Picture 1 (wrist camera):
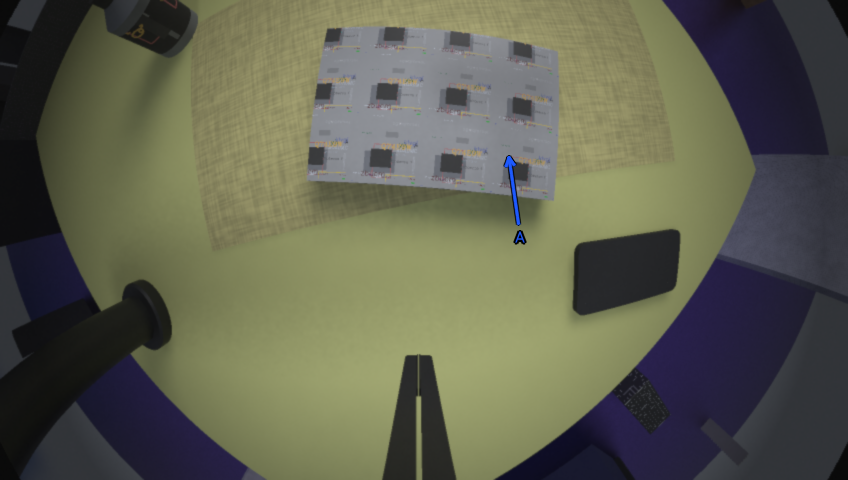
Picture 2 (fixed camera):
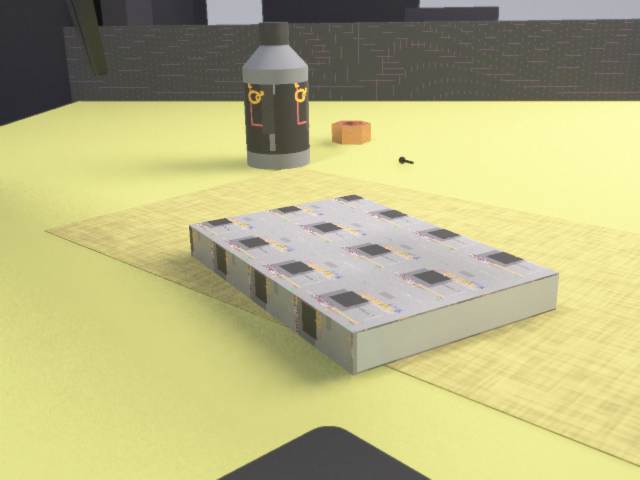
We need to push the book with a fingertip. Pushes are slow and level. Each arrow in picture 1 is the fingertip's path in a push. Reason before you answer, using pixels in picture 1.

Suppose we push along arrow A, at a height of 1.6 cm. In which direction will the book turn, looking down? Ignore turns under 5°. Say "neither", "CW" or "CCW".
Center of mass: [438, 106]
Path: [518, 223] to [509, 157]
Looking along the push, its line passes 4.7 cm right of the center of mass.
Pushing on the right turns it counterclockwise.
Answer: CCW
